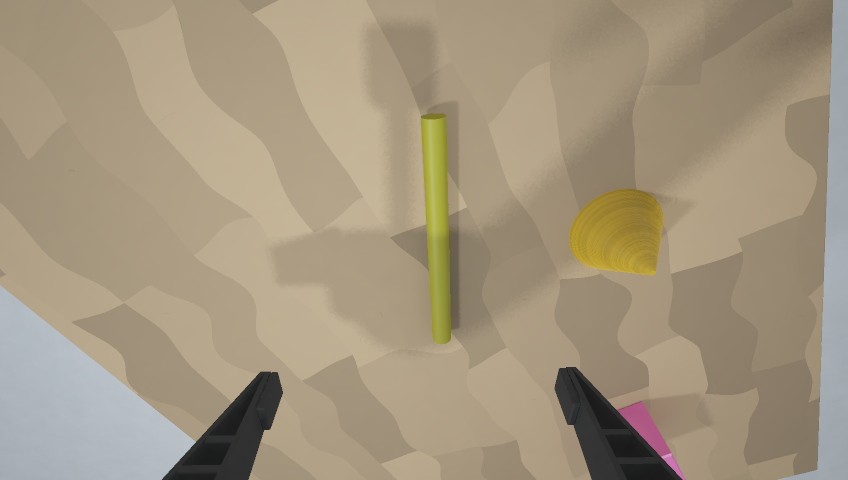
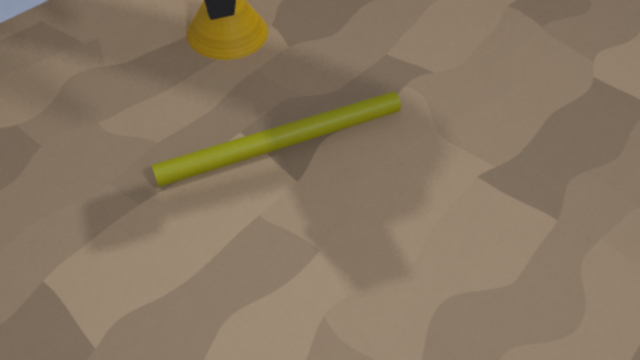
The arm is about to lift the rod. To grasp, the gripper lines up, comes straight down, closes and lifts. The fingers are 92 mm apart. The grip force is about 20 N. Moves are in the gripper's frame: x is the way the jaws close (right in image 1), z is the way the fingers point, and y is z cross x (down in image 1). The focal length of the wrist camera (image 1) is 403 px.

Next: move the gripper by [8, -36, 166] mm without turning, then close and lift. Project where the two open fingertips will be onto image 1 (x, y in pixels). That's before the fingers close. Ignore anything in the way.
[357, 136] and [499, 135]

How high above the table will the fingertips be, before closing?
6 mm

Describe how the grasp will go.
It's held firmly, and lifts cleanly.

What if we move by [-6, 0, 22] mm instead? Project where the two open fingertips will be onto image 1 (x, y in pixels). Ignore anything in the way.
[283, 334] and [523, 331]

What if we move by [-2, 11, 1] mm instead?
[283, 401] and [545, 397]

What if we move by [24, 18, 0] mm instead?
[357, 415] and [614, 411]

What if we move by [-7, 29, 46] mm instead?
[305, 345] and [502, 343]
